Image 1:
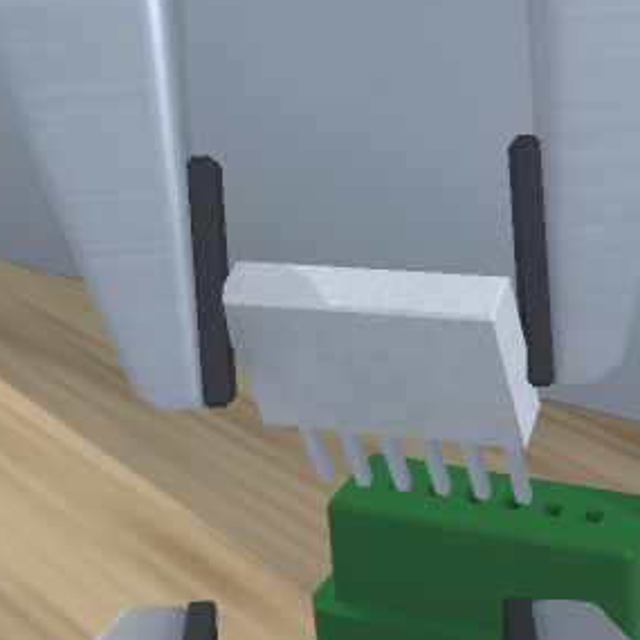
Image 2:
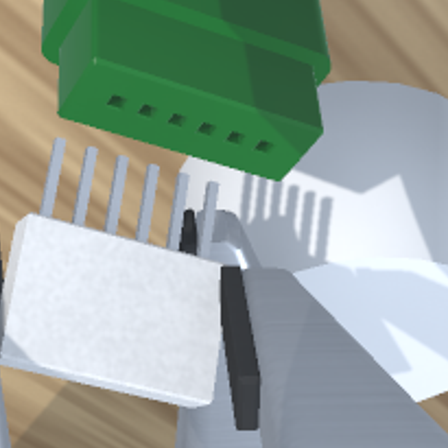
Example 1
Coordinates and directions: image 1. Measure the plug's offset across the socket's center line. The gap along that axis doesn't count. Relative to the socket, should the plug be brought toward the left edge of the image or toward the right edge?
It should be brought toward the right edge.
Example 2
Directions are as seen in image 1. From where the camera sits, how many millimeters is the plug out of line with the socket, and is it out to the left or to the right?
6 mm, to the left
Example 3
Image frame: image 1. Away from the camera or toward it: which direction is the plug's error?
Toward the camera.
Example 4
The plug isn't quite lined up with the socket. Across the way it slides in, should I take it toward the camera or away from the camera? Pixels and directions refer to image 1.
away
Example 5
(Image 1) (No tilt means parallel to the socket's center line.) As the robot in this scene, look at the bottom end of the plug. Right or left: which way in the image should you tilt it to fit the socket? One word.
left
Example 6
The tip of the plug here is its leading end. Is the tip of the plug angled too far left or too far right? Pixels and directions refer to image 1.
Too far right
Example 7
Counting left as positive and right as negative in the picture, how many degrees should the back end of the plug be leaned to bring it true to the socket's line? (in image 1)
-9°
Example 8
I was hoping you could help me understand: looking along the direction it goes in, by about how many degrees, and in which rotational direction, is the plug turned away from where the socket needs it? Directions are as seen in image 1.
3° counterclockwise
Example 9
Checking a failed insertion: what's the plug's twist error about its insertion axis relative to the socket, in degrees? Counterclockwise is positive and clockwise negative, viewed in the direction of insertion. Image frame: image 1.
3°
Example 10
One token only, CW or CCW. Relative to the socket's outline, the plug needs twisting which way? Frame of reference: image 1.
CW
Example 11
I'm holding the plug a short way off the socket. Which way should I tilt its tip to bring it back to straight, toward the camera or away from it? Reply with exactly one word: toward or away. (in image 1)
toward
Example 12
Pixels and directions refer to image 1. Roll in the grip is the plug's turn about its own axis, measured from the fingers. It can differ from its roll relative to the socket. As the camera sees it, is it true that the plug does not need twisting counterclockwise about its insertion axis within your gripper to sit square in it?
No
